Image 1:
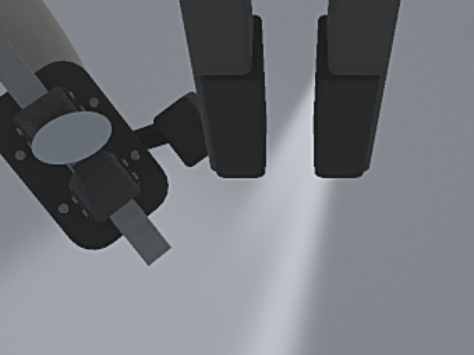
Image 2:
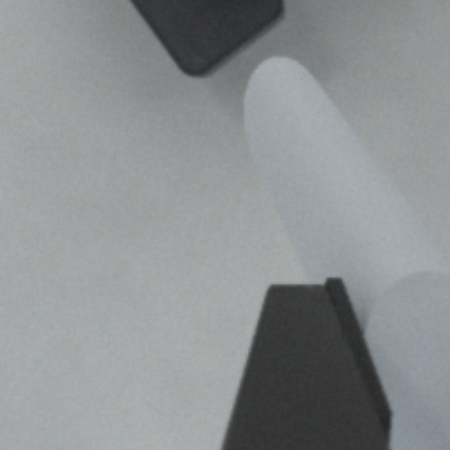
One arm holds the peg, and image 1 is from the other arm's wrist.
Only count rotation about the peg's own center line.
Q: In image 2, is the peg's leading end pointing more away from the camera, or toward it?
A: away
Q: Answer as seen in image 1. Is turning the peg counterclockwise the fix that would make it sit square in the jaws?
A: yes
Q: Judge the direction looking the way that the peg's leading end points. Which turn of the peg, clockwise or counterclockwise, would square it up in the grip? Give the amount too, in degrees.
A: clockwise, 16°
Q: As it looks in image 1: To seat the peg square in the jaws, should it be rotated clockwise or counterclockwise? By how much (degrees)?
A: counterclockwise, 16°
